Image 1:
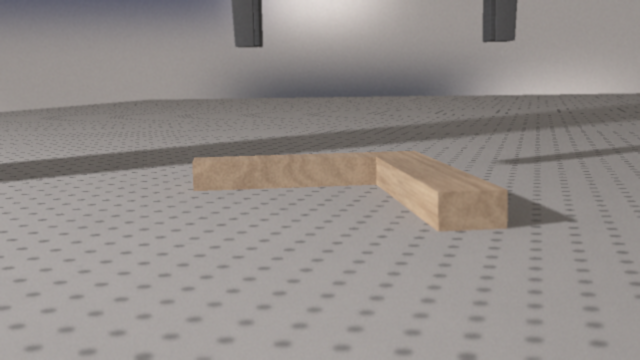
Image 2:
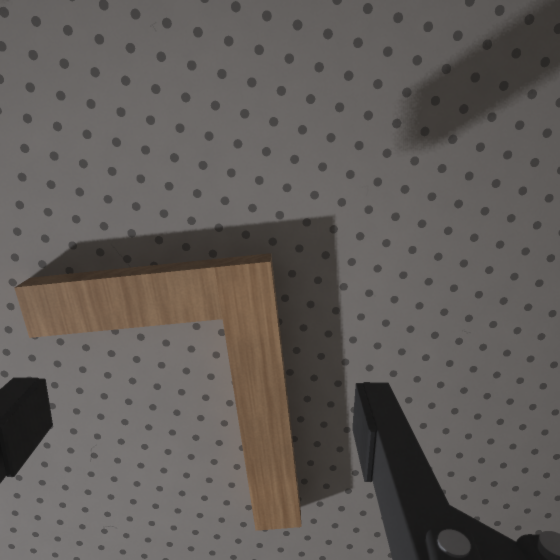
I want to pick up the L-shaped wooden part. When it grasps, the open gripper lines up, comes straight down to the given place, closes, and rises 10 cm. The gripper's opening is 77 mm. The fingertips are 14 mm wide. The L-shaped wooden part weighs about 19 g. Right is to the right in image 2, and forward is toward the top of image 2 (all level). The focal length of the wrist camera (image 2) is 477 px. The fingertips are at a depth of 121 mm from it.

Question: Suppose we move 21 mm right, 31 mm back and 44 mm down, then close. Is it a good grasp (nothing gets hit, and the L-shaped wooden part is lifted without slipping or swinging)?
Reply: Yes

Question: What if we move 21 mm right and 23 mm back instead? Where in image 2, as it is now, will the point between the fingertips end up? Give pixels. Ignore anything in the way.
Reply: (283, 477)

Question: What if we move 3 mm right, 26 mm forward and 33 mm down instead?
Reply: (225, 266)
